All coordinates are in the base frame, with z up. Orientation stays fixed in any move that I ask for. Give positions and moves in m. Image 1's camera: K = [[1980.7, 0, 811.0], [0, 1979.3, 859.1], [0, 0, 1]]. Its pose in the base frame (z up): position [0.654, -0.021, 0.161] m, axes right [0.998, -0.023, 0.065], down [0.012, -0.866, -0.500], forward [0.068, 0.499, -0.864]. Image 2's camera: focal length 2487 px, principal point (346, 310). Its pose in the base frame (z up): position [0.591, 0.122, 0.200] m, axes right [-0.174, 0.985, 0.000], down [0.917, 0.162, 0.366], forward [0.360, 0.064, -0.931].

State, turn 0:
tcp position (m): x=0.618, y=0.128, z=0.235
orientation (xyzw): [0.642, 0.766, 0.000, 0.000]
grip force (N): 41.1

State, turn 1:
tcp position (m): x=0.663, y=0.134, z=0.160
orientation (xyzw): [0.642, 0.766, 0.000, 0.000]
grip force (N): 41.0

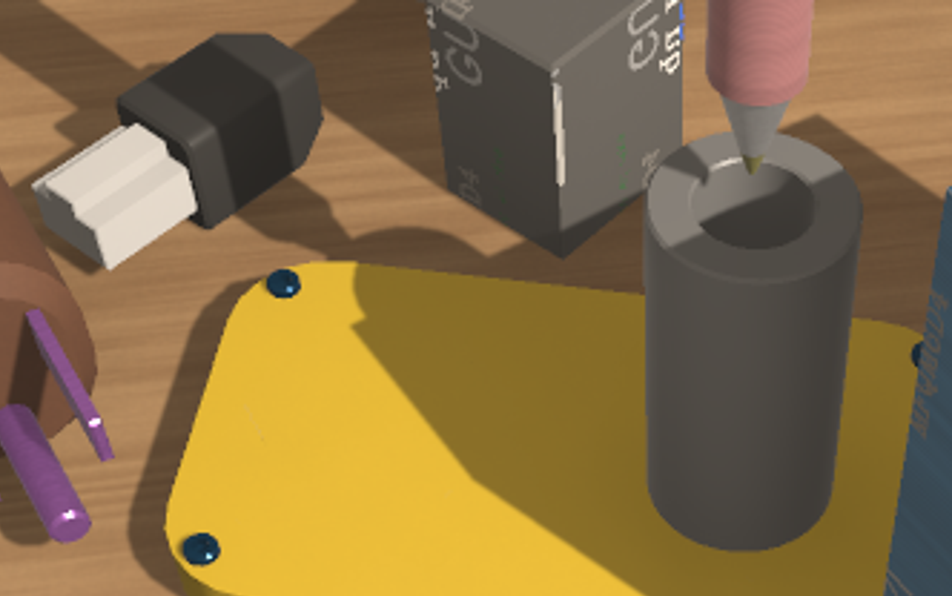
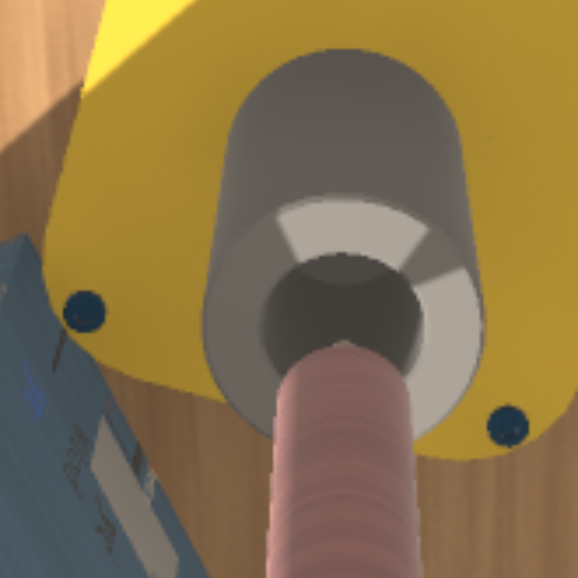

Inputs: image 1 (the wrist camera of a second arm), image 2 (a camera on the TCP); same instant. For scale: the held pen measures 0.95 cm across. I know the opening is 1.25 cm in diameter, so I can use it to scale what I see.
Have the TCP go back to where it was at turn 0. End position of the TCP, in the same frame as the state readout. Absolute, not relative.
x=0.618, y=0.128, z=0.235
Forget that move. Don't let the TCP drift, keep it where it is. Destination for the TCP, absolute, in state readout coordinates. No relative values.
x=0.663, y=0.134, z=0.160
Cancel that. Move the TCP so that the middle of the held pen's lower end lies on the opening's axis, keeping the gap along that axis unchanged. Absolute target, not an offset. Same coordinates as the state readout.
x=0.663, y=0.134, z=0.160
